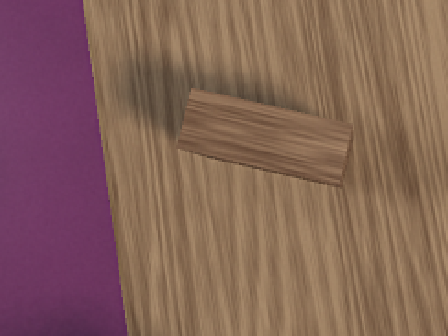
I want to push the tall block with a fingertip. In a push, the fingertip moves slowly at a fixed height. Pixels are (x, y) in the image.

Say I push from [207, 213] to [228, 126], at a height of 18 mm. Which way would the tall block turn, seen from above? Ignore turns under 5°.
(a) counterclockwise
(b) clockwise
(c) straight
b
